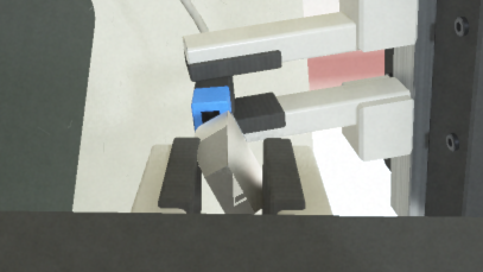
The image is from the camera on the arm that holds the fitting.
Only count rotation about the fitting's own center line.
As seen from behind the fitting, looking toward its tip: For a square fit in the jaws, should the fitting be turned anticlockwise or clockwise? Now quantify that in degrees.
Clockwise, 30°
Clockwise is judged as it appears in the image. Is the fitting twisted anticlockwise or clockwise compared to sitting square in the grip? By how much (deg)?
Anticlockwise, 30°
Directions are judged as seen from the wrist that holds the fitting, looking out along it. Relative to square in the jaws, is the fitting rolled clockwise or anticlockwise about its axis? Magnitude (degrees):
Anticlockwise, 30°
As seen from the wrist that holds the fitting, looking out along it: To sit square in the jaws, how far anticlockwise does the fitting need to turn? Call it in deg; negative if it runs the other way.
-30
